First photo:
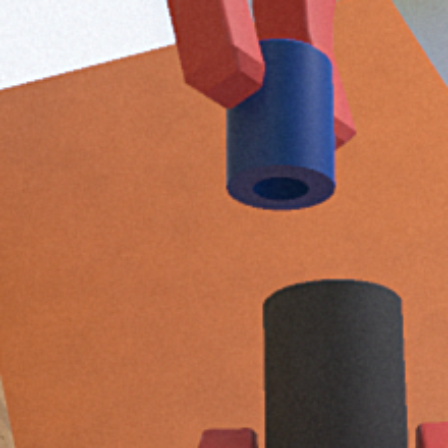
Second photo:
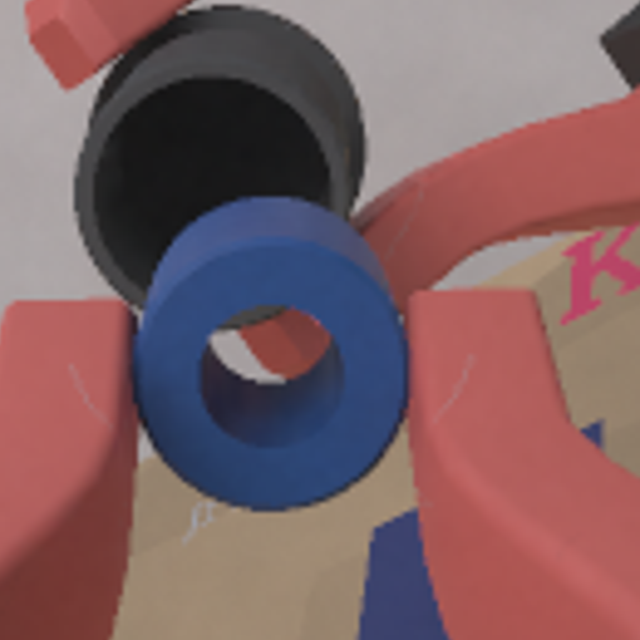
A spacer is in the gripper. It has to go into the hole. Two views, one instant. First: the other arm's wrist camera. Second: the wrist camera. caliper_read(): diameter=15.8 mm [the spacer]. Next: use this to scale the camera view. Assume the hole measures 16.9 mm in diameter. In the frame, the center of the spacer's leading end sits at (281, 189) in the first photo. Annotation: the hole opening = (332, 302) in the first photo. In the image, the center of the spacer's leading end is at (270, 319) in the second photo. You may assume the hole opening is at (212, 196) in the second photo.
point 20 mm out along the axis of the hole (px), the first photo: (328, 171)
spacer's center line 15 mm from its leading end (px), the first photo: (279, 92)
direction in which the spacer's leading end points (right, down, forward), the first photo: [0.02, 0.99, -0.15]
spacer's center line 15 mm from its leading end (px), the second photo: (271, 364)
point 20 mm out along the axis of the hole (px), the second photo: (197, 244)
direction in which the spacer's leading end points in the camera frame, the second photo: [0.02, -0.20, 0.98]
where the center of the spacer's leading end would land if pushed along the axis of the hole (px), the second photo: (275, 270)
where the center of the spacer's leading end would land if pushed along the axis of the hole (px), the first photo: (283, 303)
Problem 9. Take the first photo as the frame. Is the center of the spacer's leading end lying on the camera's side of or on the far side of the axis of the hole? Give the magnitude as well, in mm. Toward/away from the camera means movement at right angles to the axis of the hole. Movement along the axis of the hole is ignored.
0 mm
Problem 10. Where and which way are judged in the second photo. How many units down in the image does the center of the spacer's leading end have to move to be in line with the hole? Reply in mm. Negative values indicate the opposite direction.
-5
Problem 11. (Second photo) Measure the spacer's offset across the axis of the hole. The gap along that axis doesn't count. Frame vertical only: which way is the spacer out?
Toward the bottom
